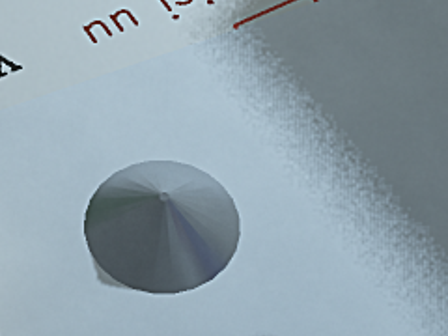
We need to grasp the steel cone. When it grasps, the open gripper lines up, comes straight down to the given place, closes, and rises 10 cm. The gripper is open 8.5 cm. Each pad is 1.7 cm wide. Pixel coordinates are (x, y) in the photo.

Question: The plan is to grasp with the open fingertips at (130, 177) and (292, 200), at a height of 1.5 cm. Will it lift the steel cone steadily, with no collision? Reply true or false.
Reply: false
